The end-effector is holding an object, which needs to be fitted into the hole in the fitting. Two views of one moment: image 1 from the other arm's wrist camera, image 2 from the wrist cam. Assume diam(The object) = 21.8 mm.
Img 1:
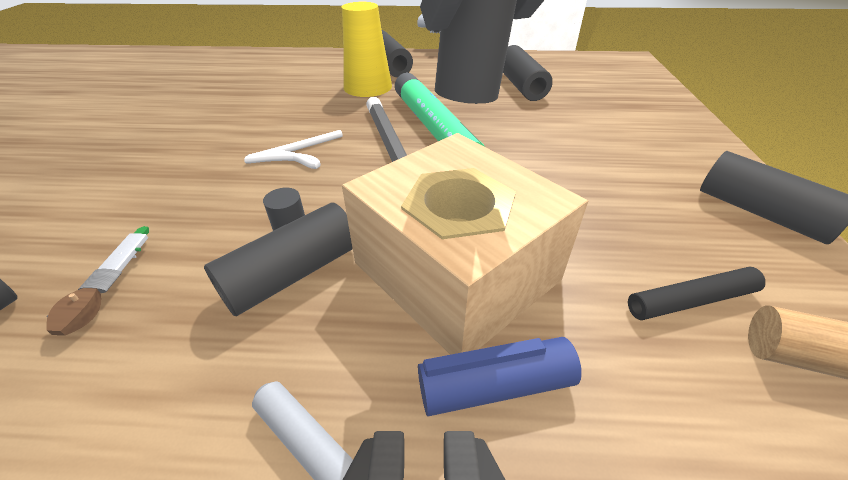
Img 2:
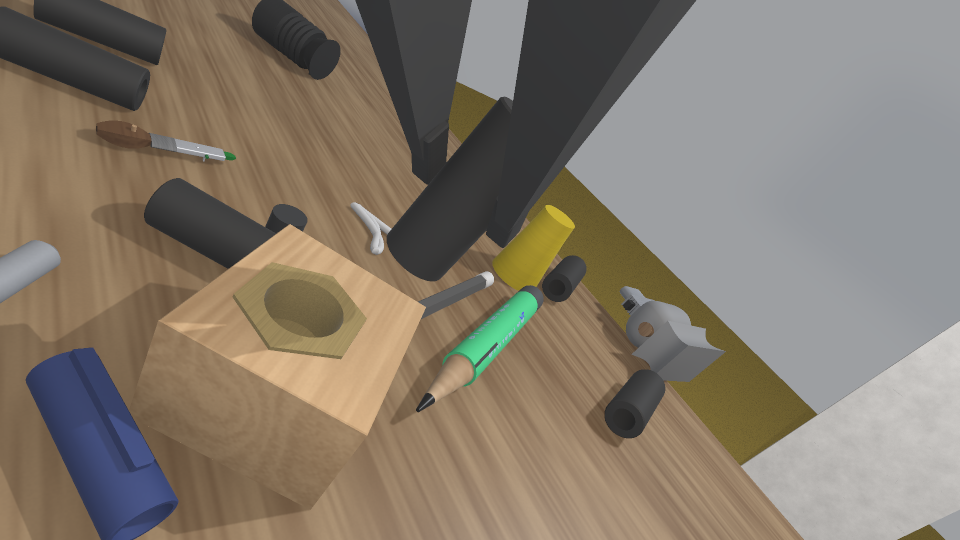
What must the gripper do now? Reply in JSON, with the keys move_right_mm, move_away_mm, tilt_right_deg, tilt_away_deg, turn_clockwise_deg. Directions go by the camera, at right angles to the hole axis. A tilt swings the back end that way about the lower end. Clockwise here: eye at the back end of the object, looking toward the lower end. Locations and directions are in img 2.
{"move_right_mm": -20.5, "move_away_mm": -16.9, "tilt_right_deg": -8, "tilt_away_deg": 0, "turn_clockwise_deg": 0}
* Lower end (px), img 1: (466, 92)
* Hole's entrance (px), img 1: (459, 198)
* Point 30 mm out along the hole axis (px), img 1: (465, 114)
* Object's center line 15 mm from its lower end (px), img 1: (473, 45)
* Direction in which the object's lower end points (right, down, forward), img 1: [-0.09, 0.80, 0.60]
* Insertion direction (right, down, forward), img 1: [0.01, 0.73, 0.68]
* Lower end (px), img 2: (415, 254)
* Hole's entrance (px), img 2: (305, 307)
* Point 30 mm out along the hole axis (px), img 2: (345, 232)
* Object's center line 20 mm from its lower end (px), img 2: (454, 210)
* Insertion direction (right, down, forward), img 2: [-0.53, 0.71, 0.45]
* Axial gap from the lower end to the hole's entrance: 25.0 mm
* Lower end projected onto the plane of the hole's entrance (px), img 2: (381, 308)
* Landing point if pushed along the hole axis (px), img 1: (462, 156)
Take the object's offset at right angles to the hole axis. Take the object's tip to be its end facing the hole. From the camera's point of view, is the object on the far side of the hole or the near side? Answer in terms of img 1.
The far side
